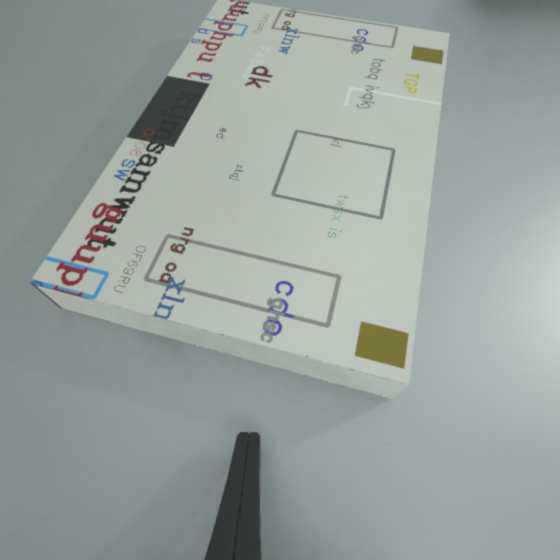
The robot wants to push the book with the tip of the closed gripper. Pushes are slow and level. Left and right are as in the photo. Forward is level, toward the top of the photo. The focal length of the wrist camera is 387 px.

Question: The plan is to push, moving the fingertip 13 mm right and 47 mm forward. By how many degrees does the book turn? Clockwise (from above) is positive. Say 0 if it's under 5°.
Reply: 0
